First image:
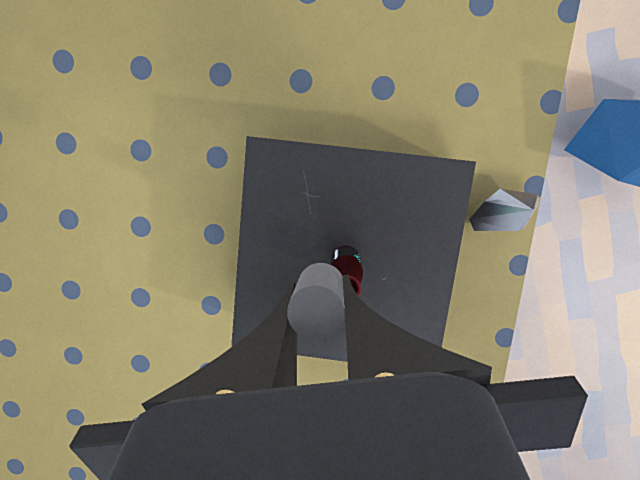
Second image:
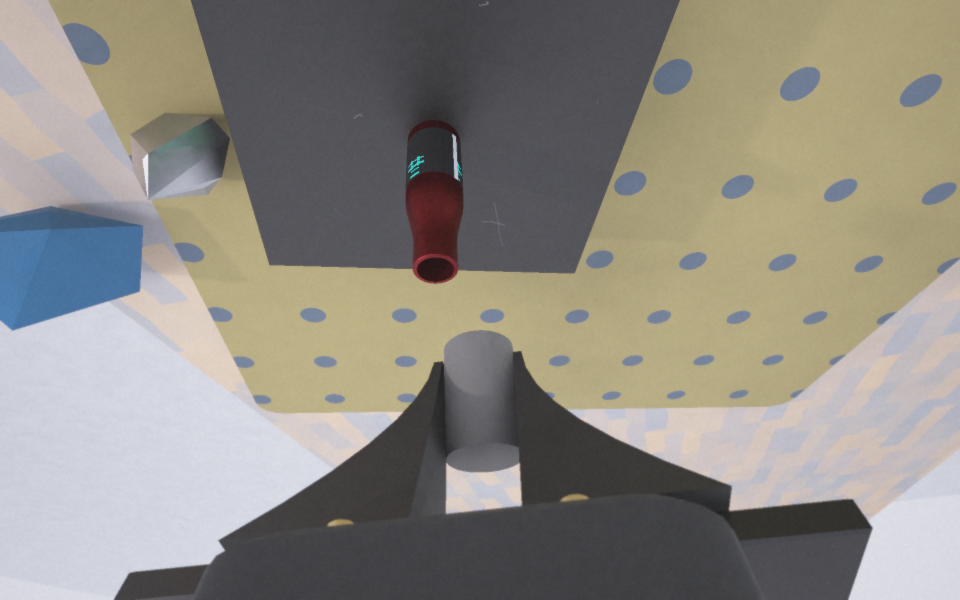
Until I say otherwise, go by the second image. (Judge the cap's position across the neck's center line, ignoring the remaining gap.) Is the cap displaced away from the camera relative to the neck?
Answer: Yes

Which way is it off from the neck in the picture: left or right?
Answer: Right

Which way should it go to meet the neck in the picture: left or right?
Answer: Left

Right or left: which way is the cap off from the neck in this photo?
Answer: It's off to the right.
